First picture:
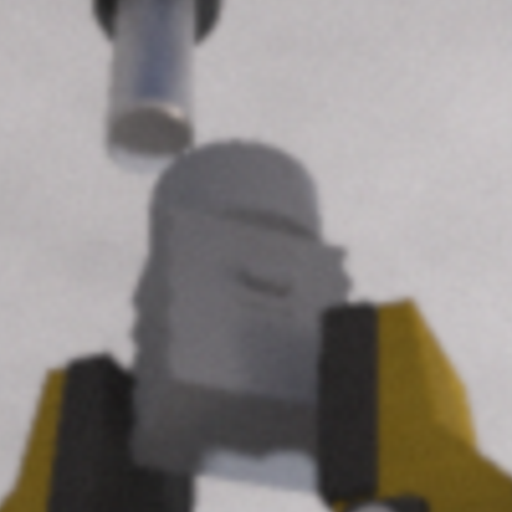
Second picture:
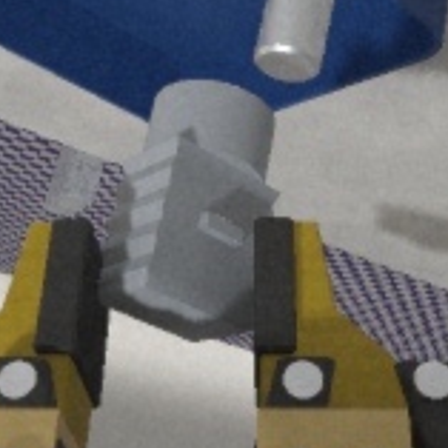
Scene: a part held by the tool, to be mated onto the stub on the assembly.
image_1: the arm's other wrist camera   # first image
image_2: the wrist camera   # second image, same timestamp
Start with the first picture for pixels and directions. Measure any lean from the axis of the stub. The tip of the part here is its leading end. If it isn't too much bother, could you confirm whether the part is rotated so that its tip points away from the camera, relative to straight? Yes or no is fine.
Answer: No
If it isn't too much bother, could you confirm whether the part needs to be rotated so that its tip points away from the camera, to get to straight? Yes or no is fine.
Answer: Yes
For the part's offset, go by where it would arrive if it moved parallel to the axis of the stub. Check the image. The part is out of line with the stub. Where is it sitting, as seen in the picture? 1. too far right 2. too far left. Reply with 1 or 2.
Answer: 1
